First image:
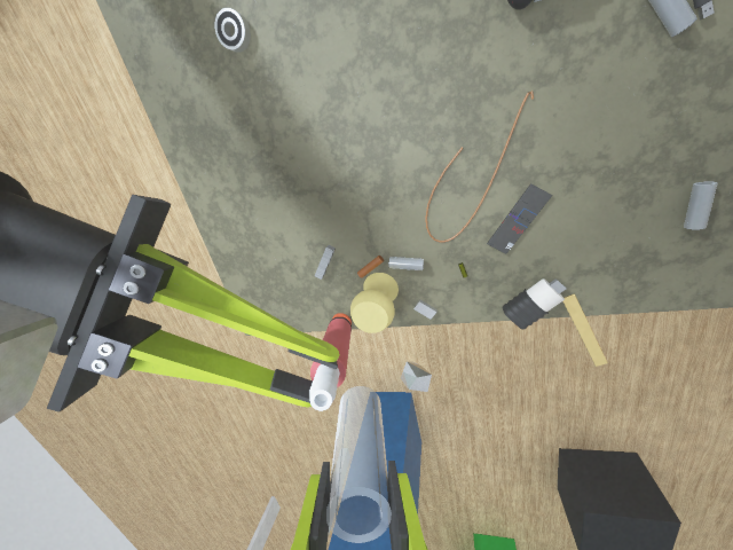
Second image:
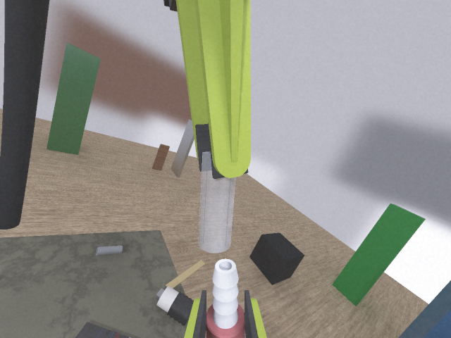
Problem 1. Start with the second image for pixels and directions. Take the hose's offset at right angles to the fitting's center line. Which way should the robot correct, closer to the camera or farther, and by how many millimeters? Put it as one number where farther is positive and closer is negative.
-18 mm

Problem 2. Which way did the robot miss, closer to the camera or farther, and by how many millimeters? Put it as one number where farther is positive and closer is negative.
+18 mm

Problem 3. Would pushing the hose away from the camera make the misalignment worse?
Yes

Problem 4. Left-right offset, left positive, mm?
6 mm

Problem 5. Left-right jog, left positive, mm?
-6 mm

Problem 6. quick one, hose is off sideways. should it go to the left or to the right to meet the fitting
to the right

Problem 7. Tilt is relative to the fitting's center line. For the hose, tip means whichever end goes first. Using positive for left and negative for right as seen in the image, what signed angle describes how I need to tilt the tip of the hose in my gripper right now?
-4°

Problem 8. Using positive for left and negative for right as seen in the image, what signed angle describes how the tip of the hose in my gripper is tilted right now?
4°
